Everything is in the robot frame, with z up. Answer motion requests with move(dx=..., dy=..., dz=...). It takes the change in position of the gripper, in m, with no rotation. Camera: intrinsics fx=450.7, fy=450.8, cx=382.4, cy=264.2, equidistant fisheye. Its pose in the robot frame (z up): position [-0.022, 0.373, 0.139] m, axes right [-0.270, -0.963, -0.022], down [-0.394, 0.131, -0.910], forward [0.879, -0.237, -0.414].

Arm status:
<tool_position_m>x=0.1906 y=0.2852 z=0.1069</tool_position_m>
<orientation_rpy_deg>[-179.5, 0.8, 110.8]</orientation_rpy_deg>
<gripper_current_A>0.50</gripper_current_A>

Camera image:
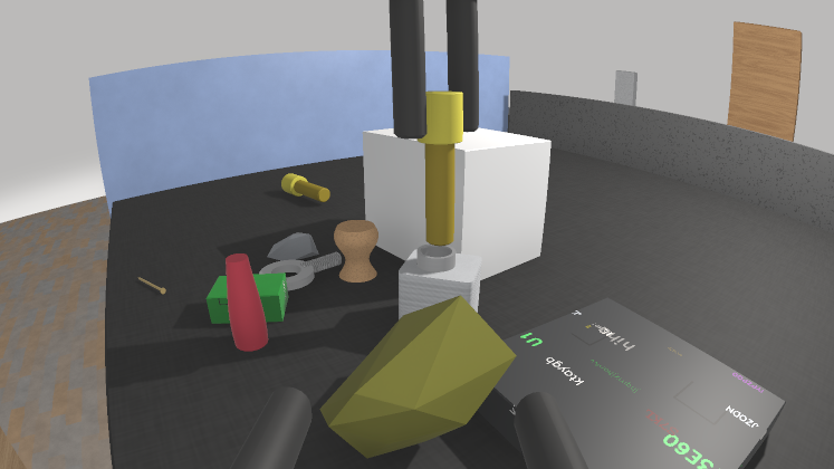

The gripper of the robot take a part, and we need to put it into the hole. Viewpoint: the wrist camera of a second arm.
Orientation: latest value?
[-179.5, 0.8, 110.8]
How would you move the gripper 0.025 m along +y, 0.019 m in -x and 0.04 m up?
move(dx=-0.0190, dy=0.0250, dz=0.0400)
